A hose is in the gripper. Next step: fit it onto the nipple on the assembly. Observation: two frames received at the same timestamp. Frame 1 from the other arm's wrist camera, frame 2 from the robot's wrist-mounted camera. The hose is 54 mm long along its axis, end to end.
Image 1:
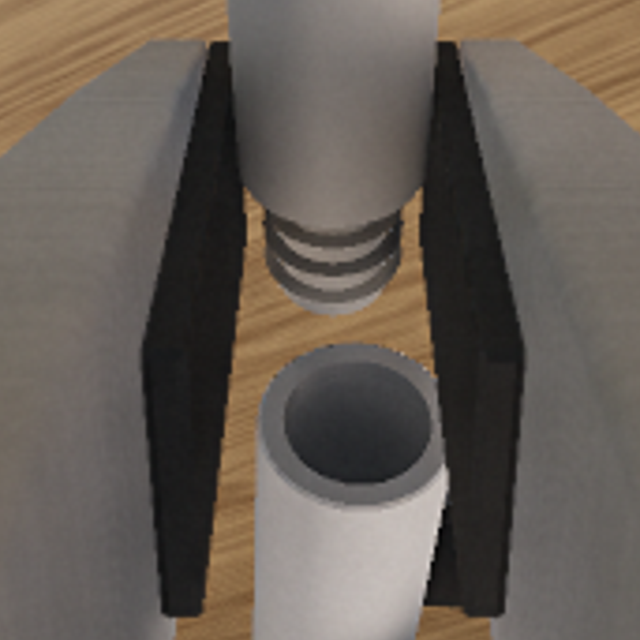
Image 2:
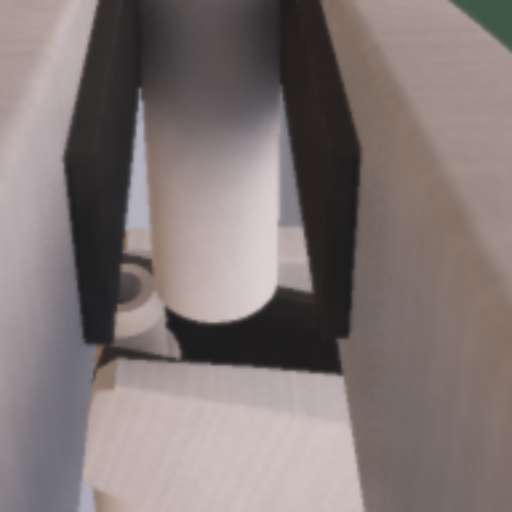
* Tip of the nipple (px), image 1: (333, 274)
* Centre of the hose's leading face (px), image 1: (357, 420)
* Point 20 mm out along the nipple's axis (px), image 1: (333, 419)
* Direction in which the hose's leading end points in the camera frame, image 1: [0.05, -0.70, -0.71]
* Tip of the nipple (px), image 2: (121, 287)
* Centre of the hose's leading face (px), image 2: (215, 278)
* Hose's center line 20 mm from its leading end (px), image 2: (211, 141)
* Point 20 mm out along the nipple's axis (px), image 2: (109, 160)
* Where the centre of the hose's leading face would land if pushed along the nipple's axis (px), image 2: (215, 296)
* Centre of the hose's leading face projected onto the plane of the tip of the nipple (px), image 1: (358, 396)
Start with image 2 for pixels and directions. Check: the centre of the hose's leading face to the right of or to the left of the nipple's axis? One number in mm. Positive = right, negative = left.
+11.6
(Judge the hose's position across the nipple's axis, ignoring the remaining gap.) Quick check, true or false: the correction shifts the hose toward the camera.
False
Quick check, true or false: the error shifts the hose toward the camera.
True
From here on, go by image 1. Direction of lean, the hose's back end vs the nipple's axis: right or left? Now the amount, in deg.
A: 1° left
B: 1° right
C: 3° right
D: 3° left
D
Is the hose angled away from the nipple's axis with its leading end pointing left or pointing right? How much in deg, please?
Right, 3°
